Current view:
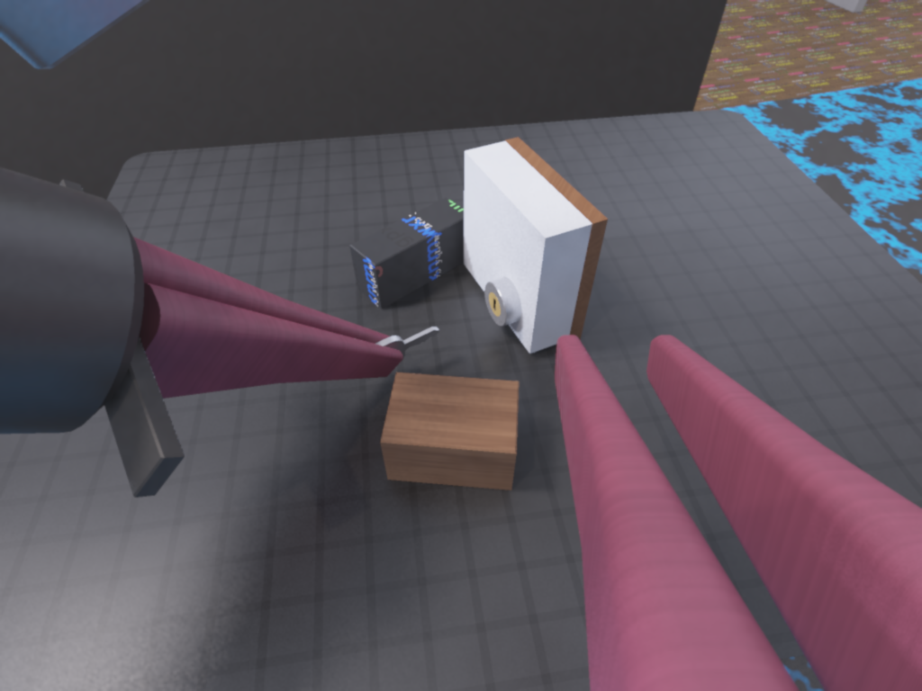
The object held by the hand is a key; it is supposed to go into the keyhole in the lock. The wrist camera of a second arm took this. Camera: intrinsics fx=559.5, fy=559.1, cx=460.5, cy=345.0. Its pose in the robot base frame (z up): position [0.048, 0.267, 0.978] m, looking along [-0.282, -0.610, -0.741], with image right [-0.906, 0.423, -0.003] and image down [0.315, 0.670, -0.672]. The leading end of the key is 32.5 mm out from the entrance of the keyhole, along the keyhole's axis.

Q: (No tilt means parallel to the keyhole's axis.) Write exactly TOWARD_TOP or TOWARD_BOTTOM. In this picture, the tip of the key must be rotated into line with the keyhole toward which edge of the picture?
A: TOWARD_BOTTOM
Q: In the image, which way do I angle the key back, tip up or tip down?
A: Tip down
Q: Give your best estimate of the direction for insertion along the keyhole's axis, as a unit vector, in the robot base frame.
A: [-1.00, 0.00, 0.00]
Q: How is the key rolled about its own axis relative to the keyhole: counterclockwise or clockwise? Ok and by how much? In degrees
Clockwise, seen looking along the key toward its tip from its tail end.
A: Can't tell exactly from this view: probably between 31 degrees clockwise and 3 degrees counterclockwise. I'd look again from closer, or from another side.
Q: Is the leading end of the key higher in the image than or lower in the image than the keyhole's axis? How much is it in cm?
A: 0.31 cm lower
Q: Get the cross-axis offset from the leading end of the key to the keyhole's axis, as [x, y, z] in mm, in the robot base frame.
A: [0.0, -2.8, 1.6]
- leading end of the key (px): (438, 329)
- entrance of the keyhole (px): (494, 304)
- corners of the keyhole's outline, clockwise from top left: (493, 297), (496, 300), (495, 311), (493, 308)
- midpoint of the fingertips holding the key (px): (389, 356)
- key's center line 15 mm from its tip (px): (411, 342)
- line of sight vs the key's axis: 73 degrees
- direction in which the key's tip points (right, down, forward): [0.85, -0.43, 0.32]
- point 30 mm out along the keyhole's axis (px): (440, 322)
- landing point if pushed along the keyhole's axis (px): (497, 310)
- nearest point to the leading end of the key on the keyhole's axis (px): (435, 323)
